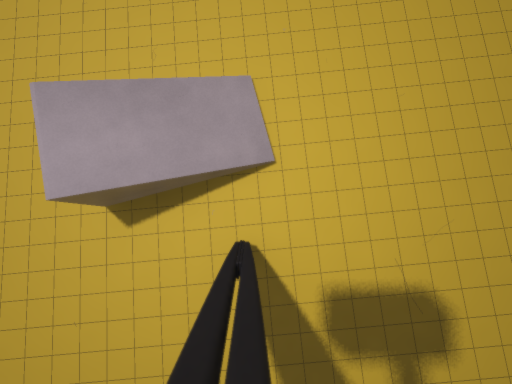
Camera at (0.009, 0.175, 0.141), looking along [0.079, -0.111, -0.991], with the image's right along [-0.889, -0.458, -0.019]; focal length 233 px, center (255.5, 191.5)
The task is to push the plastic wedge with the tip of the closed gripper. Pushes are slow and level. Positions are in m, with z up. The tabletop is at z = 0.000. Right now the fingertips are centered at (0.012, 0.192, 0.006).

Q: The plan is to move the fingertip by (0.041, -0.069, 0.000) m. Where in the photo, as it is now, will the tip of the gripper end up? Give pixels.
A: (235, 114)

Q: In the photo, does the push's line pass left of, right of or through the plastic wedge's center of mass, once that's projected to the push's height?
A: Right of it

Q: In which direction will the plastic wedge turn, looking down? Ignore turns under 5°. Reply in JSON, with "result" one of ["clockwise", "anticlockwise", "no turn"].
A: {"result": "anticlockwise"}

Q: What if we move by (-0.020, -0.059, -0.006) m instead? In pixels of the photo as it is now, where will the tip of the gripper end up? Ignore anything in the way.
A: (316, 174)

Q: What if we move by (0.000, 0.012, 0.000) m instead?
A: (232, 267)

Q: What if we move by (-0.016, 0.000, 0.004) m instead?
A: (268, 262)

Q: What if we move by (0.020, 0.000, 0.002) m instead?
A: (211, 231)

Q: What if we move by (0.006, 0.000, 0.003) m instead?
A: (232, 242)

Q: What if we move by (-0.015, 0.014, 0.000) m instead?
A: (254, 282)
